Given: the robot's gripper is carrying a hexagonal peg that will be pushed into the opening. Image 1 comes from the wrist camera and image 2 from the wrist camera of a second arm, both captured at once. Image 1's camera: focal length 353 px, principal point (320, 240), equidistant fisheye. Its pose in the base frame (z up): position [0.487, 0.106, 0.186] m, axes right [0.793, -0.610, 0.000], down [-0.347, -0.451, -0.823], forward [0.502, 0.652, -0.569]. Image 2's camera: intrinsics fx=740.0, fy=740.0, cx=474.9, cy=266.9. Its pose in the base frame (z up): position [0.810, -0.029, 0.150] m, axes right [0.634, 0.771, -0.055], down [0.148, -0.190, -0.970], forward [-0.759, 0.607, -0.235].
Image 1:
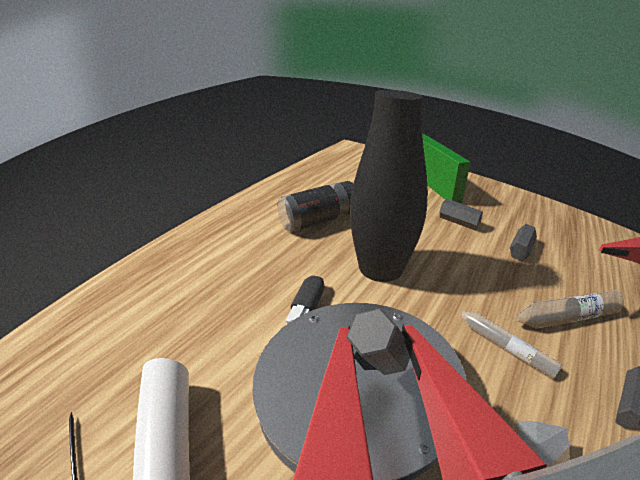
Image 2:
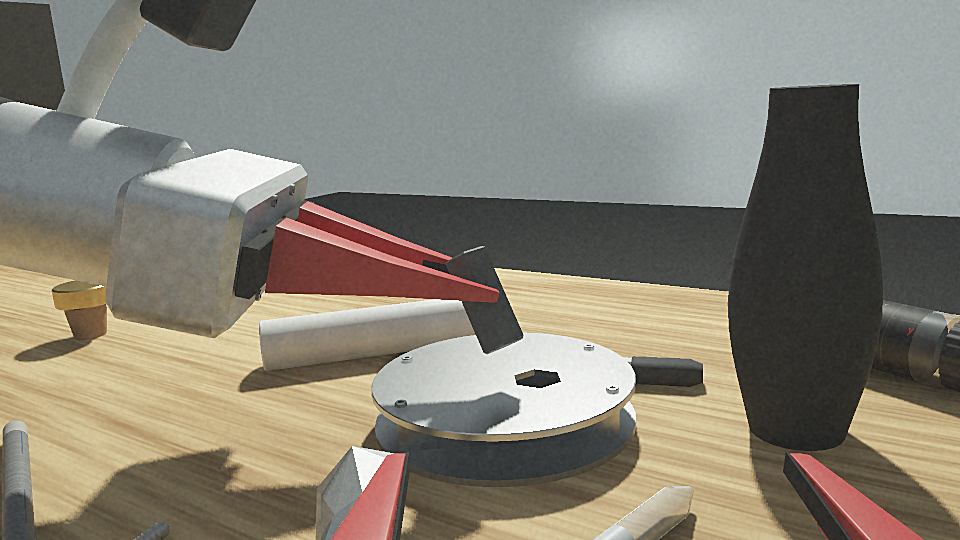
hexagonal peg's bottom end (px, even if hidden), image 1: (392, 356)
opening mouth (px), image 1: (372, 355)
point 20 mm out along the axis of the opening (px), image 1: (376, 333)
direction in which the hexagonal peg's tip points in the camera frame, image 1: [0.38, 0.52, 0.77]
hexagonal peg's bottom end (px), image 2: (504, 346)
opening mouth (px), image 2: (537, 378)
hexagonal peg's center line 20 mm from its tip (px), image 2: (486, 304)
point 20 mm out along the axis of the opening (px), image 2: (535, 336)
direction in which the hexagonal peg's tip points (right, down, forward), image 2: [0.39, 0.90, -0.16]
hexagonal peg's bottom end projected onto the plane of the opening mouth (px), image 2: (506, 386)
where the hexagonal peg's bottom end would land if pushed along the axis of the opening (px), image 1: (387, 375)
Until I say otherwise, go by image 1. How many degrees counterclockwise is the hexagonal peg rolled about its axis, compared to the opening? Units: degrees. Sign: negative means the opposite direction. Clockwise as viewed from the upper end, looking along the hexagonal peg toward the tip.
0
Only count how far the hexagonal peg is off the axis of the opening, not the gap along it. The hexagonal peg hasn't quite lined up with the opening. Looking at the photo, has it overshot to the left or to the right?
It has overshot to the right.
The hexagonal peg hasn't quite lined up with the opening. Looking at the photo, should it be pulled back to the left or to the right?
It should be pulled back to the left.
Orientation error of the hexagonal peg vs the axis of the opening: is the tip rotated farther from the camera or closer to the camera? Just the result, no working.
farther
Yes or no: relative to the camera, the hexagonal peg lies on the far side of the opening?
No
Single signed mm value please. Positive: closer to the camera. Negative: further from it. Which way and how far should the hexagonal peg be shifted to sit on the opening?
-12
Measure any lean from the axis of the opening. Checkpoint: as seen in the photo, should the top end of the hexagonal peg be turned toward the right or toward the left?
right
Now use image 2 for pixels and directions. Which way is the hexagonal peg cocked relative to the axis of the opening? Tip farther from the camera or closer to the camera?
closer
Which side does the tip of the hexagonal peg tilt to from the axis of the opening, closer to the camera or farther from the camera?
closer
